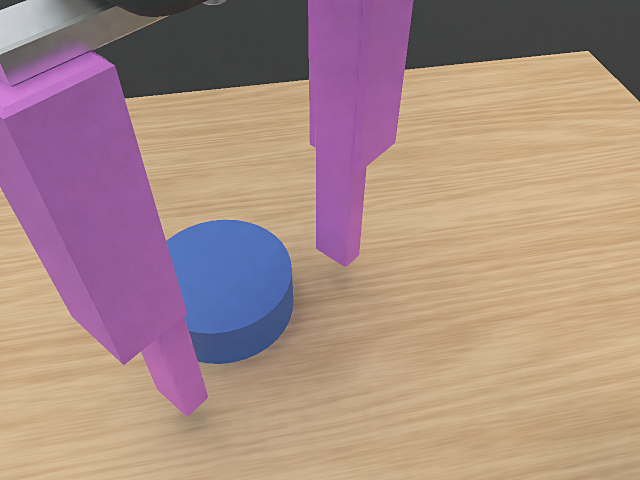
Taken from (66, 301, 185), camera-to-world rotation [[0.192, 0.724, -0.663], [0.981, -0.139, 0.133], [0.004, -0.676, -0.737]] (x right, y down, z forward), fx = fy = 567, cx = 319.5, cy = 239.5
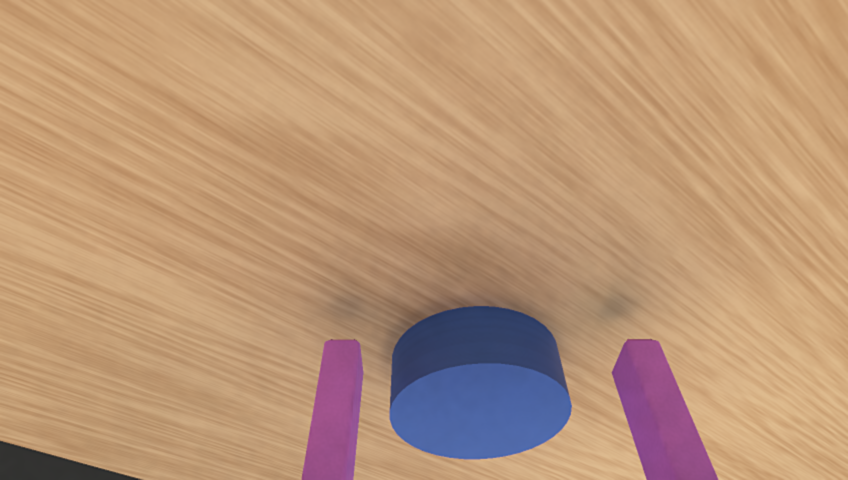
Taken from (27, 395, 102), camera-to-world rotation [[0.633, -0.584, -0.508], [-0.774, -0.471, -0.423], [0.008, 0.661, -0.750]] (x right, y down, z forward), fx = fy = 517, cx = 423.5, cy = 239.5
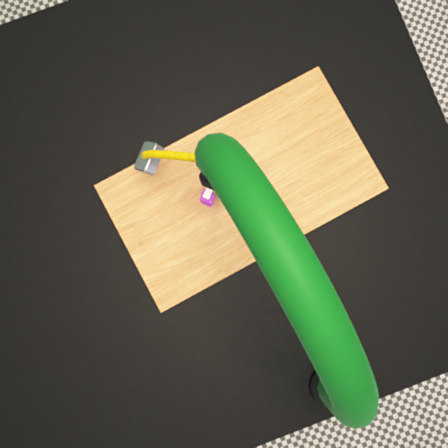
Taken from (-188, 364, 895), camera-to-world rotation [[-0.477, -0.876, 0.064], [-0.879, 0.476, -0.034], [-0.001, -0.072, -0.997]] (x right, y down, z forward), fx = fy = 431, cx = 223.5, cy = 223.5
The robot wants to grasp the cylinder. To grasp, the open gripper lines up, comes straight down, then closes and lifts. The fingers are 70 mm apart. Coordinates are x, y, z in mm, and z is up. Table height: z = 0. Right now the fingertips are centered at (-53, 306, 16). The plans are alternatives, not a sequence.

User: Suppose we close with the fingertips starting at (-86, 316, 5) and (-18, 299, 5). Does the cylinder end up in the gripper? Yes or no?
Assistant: No

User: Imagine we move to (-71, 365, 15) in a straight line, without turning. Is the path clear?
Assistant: Yes

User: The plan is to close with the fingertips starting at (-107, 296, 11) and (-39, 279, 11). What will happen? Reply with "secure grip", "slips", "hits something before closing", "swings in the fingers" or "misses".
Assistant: secure grip
